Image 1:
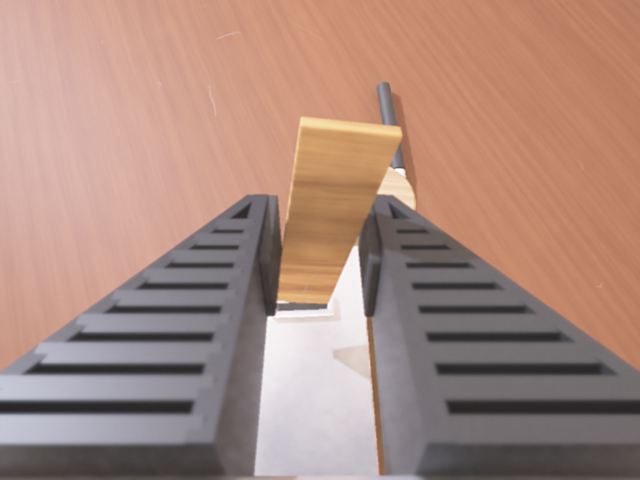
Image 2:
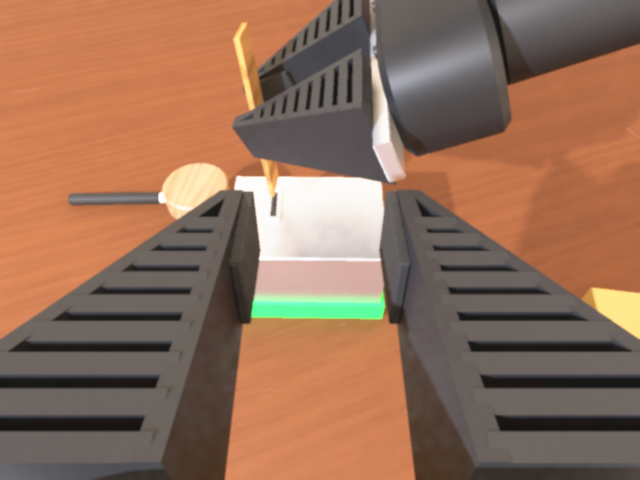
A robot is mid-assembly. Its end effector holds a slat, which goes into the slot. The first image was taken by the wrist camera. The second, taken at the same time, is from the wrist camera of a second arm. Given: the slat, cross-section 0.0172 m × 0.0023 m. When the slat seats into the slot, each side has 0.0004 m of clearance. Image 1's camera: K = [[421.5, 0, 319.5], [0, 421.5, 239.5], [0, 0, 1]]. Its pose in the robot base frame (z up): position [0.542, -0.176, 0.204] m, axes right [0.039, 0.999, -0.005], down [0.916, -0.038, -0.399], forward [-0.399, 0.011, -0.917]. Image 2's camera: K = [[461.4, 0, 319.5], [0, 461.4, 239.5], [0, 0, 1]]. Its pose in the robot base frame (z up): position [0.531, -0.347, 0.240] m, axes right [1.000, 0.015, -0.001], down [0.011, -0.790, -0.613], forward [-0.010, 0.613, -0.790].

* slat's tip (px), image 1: (302, 299)
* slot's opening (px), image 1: (302, 305)
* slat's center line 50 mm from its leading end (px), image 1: (326, 214)
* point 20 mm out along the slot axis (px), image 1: (299, 288)
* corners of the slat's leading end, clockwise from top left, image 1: (275, 294), (328, 297), (328, 304), (275, 301)
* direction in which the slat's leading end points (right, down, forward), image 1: [-0.15, 0.50, 0.86]
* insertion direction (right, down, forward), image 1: [0.01, 0.40, 0.92]
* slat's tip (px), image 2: (274, 186)
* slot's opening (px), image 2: (273, 202)
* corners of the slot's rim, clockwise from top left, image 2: (272, 190), (278, 190), (275, 215), (269, 215)
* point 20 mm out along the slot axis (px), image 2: (270, 175)
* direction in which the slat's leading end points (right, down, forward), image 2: [0.11, 0.73, 0.68]
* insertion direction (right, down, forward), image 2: [0.00, 0.61, 0.79]
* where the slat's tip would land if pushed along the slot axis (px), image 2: (276, 202)
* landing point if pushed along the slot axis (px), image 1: (303, 308)

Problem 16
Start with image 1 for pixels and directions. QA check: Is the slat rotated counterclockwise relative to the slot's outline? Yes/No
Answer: No

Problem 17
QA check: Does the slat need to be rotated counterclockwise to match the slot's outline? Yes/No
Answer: Yes

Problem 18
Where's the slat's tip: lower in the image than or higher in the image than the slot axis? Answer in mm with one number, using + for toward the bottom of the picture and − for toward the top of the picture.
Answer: 1

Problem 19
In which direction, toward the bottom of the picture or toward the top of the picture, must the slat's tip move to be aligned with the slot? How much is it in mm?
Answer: up, 1 mm

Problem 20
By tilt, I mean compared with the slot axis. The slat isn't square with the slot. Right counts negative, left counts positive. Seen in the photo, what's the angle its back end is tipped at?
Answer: -9°

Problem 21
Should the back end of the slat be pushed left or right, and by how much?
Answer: Left, 9°

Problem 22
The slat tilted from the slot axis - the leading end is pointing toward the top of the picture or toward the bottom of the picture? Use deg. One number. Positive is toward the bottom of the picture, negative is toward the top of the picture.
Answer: 7

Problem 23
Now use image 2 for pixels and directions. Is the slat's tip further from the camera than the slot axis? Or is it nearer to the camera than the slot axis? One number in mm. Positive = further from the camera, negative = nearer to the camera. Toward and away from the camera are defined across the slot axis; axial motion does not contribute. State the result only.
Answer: 0
